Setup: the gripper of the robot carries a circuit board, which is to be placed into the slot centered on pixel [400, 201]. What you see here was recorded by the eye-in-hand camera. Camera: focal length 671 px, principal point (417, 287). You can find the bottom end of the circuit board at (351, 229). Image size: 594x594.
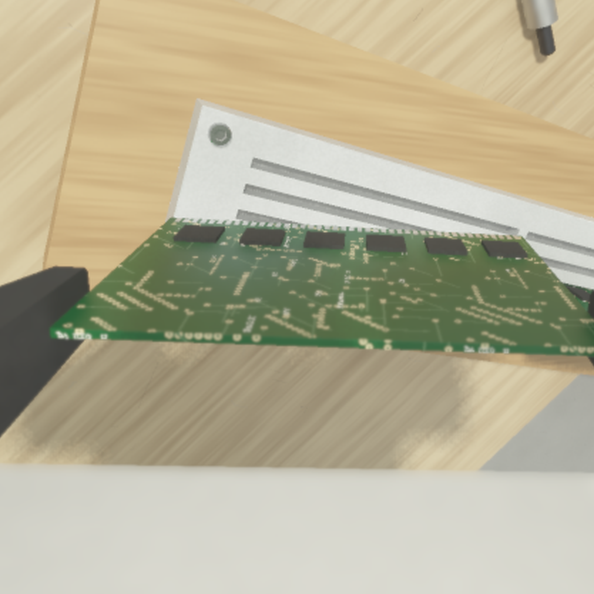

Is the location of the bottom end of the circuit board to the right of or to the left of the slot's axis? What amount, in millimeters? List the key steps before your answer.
Leading end at (351, 229), slot at (400, 201)
Gap along the axis ≈ 20.7 mm
Pushed straight in, it lands at (326, 204)
Its miss has a component of 74.3 px left
Scale that way ≈ 3.34 px/mm
Offset = 74.3 / 3.34 = 22.2 mm
Final answer: 22.2 mm left
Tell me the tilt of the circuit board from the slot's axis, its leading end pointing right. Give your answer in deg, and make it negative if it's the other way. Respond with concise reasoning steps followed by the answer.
Leading end at (351, 229)
50 mm back along its center line: (347, 300)
If it were straight, that would be at (436, 318)
The difference has a component of 83.5 px left
At about 5.04 px/mm, that's 83.5 / 5.04 = 16.6 mm
Its rear end leans asin(16.6 / 50) = 19° that way, so its leading end points right
Final answer: 19
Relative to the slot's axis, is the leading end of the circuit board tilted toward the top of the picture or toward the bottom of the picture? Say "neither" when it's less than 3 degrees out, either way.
down
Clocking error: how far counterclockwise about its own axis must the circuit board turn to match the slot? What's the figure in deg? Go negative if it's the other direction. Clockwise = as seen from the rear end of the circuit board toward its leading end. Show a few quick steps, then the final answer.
Across its leading end, its midline runs from (180, 220) to (513, 238)
Matched to the slot, that would run from (185, 174) to (502, 279)
So it's rolled about 16° counterclockwise
Final answer: -16
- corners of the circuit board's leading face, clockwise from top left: (180, 217), (513, 235), (513, 241), (180, 223)
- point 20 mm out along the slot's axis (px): (429, 224)
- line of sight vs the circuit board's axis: 15 degrees
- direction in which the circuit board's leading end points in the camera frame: [-0.08, -0.34, 0.94]
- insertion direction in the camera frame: [-0.41, -0.41, 0.81]
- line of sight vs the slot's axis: 30 degrees
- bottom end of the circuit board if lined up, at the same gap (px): (430, 225)
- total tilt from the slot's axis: 21 degrees
